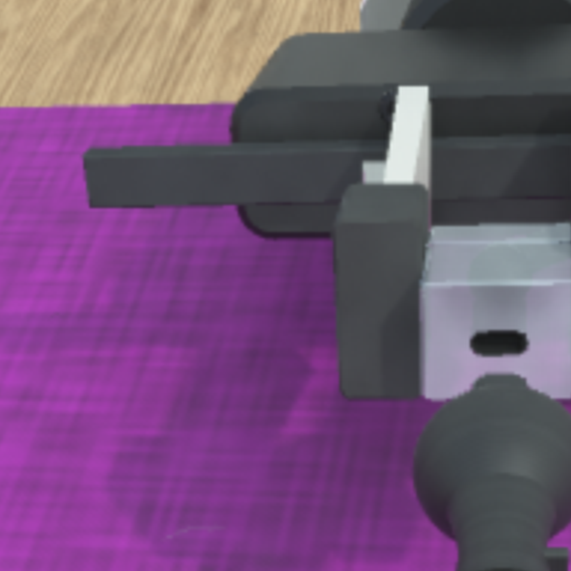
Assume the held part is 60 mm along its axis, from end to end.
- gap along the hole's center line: 11.4 mm
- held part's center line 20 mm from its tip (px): (500, 458)
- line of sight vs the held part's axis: 22.2°
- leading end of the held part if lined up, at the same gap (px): (498, 380)
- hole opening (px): (499, 343)
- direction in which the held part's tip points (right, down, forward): [0.11, -0.53, 0.84]
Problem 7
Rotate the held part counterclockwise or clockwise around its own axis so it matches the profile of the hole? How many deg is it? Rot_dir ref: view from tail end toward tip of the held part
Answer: 0.0°
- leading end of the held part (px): (500, 380)
